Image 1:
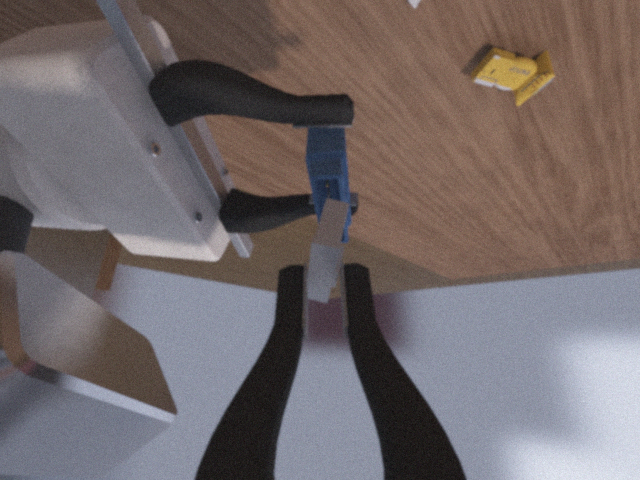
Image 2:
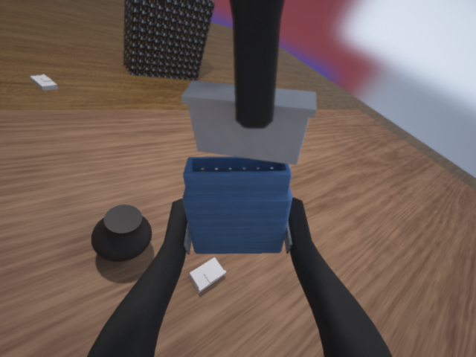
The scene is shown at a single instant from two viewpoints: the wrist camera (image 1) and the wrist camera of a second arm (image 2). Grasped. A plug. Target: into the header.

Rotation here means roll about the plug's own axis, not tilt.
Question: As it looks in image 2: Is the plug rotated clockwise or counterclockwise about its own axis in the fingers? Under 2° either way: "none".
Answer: Clockwise
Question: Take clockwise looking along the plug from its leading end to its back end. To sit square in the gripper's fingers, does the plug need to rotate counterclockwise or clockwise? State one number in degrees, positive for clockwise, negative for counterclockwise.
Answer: +6.5
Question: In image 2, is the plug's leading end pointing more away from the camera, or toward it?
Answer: Away
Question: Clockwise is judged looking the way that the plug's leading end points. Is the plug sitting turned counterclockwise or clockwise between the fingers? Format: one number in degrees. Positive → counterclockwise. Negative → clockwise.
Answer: -6.5
